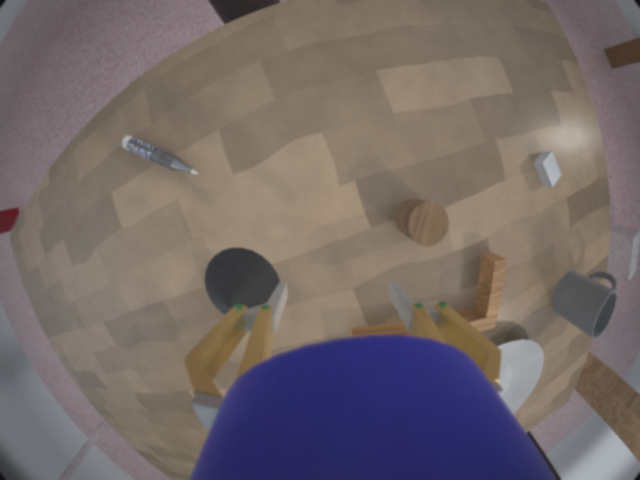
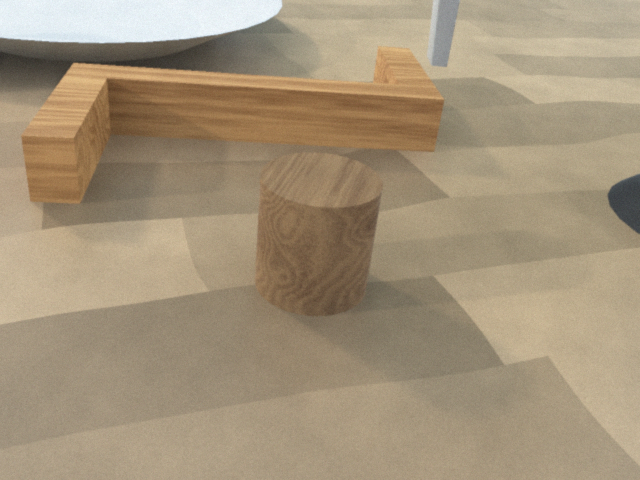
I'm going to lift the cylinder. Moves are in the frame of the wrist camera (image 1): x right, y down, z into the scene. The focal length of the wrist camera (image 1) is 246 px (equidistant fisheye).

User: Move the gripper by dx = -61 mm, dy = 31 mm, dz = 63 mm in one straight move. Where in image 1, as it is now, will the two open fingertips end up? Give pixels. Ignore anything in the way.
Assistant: (235, 305) and (306, 308)

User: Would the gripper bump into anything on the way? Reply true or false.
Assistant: true

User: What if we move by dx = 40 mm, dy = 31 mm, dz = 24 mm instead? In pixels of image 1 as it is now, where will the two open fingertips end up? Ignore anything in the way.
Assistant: (341, 321) and (423, 317)

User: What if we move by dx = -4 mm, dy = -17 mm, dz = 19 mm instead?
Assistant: (285, 261) and (377, 261)
